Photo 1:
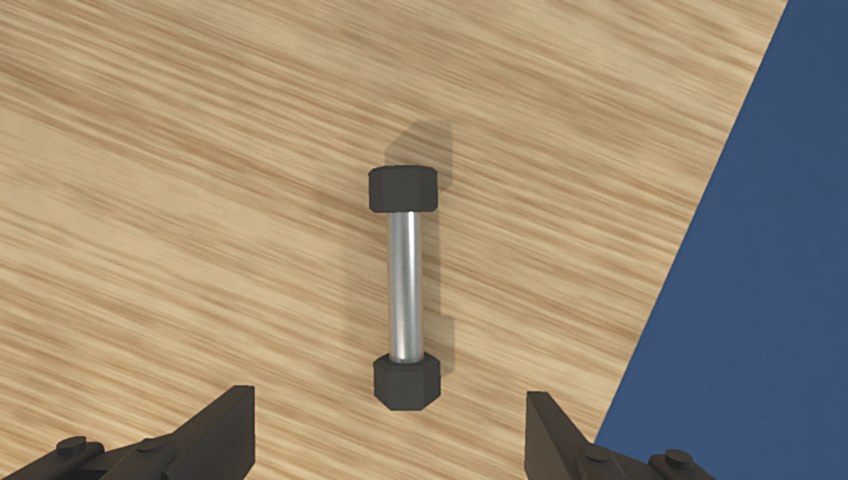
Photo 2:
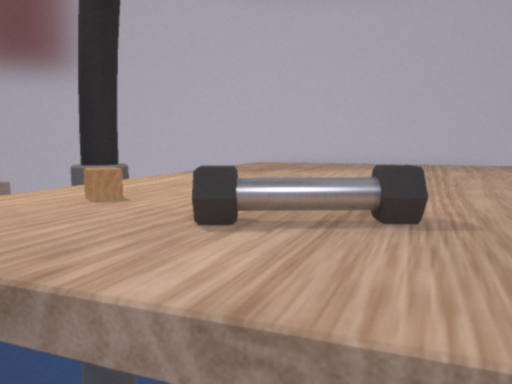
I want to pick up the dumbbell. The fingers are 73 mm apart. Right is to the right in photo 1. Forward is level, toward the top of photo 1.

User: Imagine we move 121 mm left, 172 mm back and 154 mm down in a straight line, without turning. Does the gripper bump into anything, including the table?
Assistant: No.
